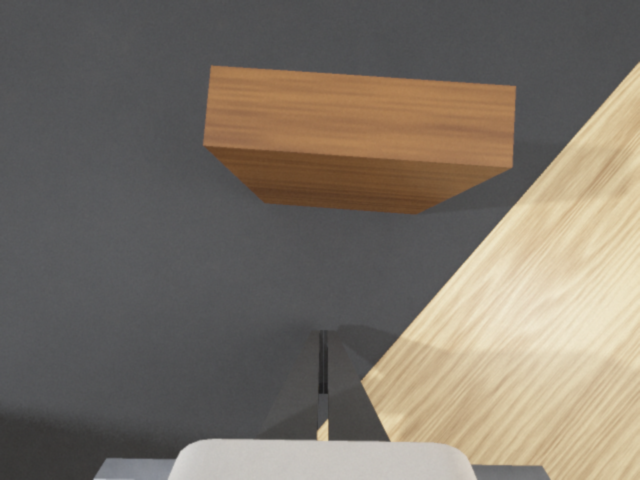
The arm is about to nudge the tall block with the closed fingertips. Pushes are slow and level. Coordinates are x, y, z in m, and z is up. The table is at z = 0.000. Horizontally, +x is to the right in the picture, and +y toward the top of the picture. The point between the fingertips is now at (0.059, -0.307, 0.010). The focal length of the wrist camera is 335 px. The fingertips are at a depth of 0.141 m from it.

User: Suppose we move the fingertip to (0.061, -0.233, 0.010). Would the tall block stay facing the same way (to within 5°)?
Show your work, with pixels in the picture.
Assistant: The push goes from (323, 334) to (328, 162).
In the picture, it goes mostly up.
The center of mass is at (347, 164). Projected to the push's height, it's at (342, 184).
The push's line passes left of the center of mass.
Pushing up, left of the center of mass, turns it clockwise.
Answer: No

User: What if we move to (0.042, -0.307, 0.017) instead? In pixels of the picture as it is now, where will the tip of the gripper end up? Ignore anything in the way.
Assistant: (282, 338)

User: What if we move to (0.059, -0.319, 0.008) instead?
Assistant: (323, 362)
